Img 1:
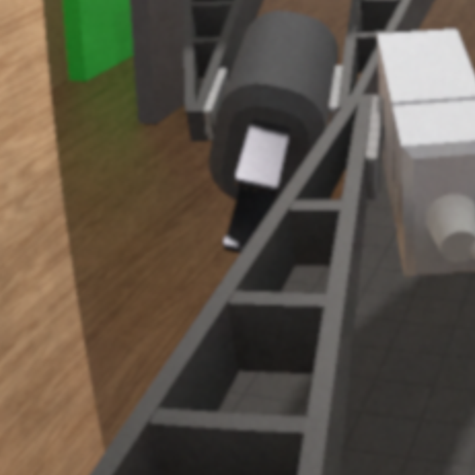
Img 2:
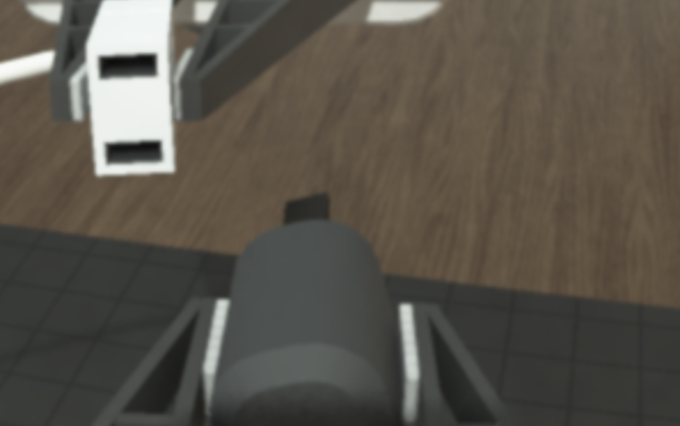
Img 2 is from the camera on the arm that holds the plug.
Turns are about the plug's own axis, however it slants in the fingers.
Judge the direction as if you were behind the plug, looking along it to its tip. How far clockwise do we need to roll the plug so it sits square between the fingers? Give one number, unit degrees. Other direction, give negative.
16

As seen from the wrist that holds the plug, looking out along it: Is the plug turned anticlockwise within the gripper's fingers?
yes
